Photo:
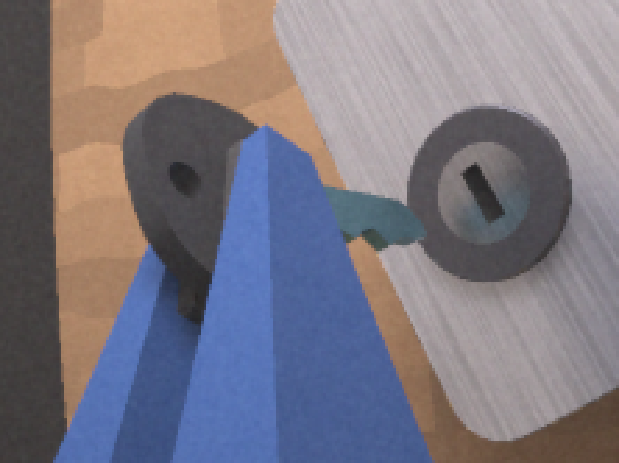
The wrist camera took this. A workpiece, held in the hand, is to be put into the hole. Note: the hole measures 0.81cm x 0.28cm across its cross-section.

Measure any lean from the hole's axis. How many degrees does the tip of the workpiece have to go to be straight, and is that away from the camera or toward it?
2°, away from the camera
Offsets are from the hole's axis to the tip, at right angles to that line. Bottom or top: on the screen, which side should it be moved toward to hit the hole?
top
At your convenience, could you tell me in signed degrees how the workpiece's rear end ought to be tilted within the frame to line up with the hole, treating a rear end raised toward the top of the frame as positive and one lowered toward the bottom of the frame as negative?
-5°
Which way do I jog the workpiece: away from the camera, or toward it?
toward
